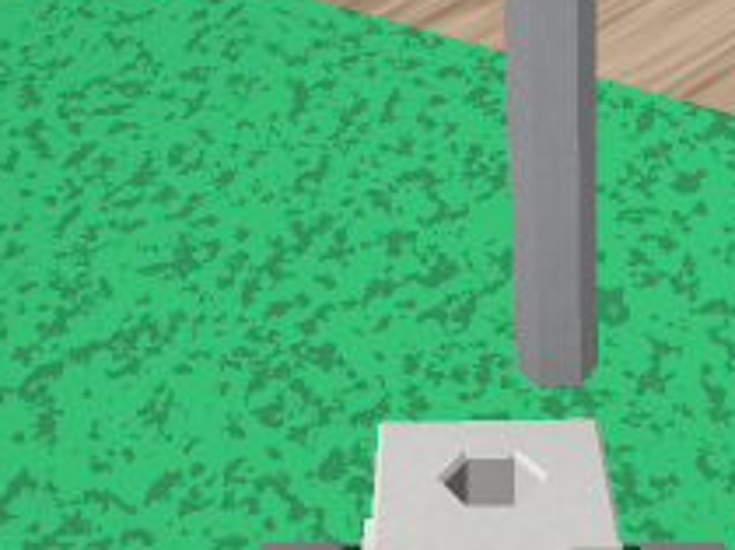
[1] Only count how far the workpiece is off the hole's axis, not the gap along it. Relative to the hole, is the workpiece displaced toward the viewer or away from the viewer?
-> Away from the viewer
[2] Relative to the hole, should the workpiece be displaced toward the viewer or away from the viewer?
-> Toward the viewer
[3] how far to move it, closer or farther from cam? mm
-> closer, 9.3 mm
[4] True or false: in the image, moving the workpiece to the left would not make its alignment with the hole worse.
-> True
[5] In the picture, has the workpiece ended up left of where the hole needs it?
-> No
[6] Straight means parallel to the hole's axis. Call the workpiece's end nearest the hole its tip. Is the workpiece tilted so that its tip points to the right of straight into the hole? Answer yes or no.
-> yes
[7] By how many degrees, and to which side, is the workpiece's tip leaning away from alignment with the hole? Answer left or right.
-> 2.3 degrees, right
